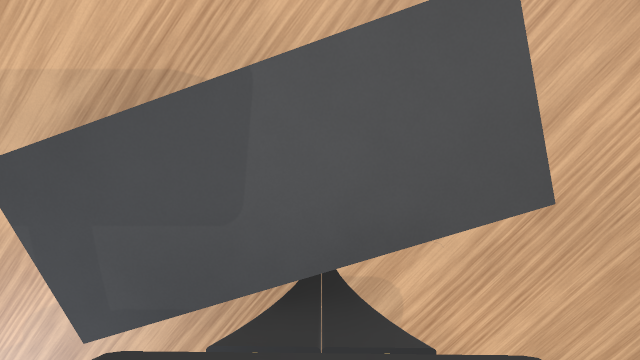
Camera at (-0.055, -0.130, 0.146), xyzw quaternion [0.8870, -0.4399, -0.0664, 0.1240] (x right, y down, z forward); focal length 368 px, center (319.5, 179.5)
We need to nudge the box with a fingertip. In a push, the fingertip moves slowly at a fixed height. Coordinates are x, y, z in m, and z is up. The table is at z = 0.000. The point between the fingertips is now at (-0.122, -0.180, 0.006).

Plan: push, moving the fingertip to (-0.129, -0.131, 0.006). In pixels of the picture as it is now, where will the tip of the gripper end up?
(217, 223)

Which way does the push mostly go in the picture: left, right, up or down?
left

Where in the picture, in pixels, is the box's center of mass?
(275, 167)

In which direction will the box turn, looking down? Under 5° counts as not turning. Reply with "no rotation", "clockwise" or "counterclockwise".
clockwise
